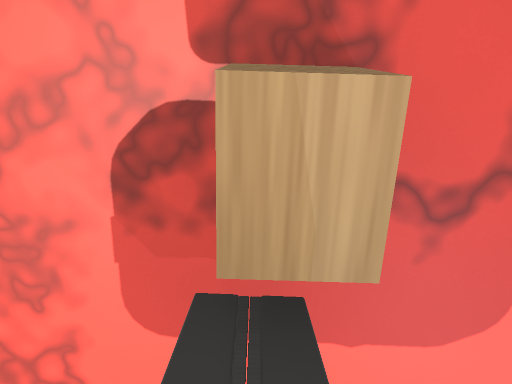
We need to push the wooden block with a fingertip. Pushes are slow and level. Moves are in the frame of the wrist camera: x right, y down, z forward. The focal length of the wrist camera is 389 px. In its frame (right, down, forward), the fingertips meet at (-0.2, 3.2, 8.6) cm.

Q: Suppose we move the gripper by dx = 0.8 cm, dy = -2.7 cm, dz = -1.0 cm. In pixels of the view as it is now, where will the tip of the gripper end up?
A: (286, 213)

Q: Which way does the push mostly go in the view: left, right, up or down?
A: up

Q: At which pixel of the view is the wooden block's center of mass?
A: (295, 158)

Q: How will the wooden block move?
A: It slides along with almost no turn.
